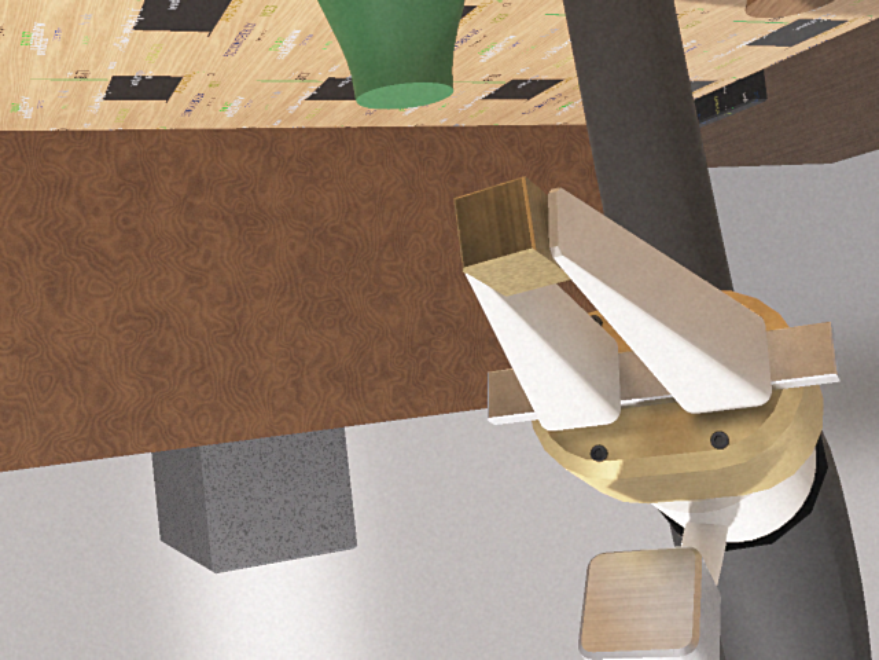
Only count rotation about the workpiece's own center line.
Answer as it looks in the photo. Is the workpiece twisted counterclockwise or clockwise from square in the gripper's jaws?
Counterclockwise
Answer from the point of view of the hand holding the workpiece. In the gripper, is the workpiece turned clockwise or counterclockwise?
Clockwise
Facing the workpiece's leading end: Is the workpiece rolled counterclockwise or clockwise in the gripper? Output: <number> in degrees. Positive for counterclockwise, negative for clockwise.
5
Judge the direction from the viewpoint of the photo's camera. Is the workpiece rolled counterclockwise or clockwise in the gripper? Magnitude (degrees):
Counterclockwise, 5°
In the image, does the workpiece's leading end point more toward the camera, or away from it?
Toward
